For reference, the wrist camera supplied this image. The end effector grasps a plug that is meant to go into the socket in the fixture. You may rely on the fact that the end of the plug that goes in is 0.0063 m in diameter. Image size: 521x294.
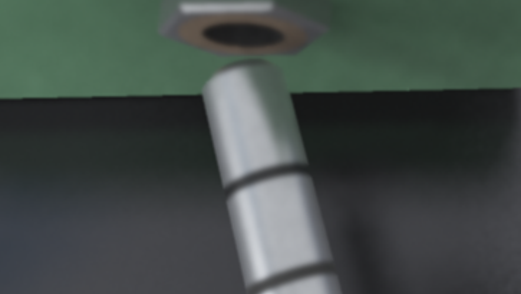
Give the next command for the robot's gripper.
Tilt the plug's tail end 16° left and 6° away from the camera, pivoting on its leading end. Then guide it straight in.
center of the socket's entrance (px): (243, 34)
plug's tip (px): (240, 71)
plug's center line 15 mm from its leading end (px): (285, 256)
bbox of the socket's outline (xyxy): [201, 21, 285, 47]
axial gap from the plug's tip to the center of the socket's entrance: 3 mm
